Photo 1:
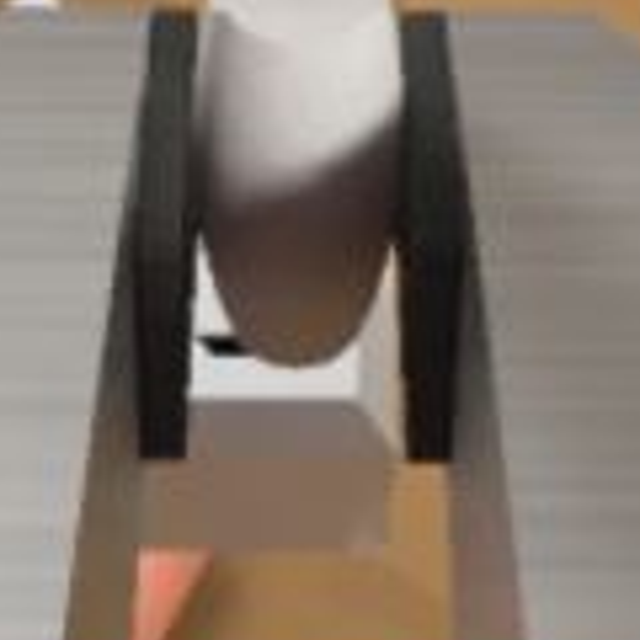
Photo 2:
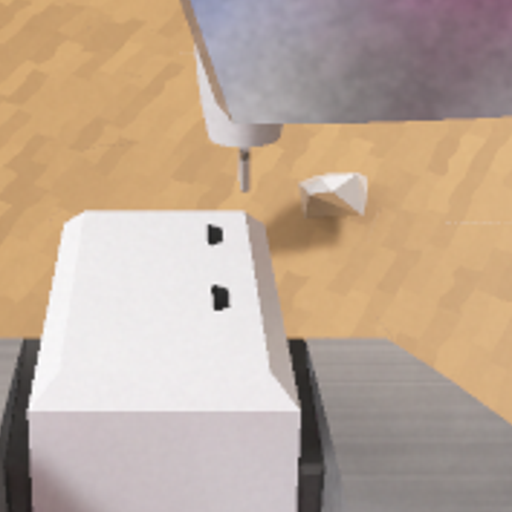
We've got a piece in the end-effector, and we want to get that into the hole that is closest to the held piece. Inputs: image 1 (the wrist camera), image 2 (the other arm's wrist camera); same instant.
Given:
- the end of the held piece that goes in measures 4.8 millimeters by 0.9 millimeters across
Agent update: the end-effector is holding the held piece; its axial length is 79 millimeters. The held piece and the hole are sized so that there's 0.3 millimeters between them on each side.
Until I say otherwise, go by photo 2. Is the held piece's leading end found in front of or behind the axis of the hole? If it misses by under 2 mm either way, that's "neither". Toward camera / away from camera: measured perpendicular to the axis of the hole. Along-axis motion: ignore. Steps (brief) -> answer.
Photo 2: tip at (244, 185), hole at (214, 234)
Photo 1: tip at (296, 358), hole at (245, 345)
Let g be the gap along the axis, d the offset away from photo 2's camera, and s the offset to the right in photo 2
s ≈ 2.8 mm
In photo 2 it looks 4.9 mm out along the axis: 0.93 g + 0.37 d = 4.9
In photo 1 it looks 2.7 mm across the axis (right is positive): 1.0 d - 0.09 s = 2.7
Solving: g = 4.1 mm, d = 3.0 mm
Answer: Behind
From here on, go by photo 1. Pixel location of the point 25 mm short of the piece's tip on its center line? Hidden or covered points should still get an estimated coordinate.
(298, 92)
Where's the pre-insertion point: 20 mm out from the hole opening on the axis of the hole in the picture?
(242, 154)
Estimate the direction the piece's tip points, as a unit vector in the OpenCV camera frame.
[0.00, 0.63, 0.78]
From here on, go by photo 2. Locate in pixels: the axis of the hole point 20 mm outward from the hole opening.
(218, 31)
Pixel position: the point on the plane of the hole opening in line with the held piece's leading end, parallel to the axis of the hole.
(243, 224)
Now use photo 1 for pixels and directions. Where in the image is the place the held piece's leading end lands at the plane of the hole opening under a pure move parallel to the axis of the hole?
(295, 393)
